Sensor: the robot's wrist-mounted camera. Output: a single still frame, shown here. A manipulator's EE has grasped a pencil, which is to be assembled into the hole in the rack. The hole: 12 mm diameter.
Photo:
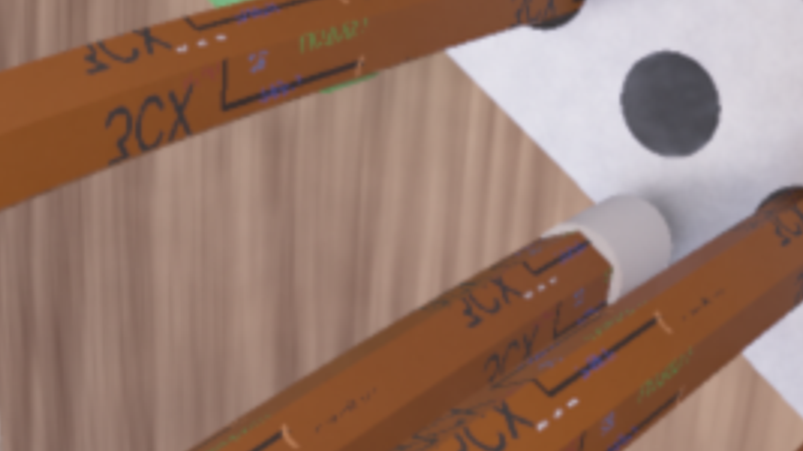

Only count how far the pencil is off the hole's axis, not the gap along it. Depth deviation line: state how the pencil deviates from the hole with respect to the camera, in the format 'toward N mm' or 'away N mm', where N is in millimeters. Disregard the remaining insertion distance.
away 11.5 mm
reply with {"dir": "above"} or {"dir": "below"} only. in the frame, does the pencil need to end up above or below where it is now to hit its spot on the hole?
{"dir": "above"}
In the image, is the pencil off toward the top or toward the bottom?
Bottom
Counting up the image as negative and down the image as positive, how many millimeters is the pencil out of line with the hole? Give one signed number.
+11.1 mm
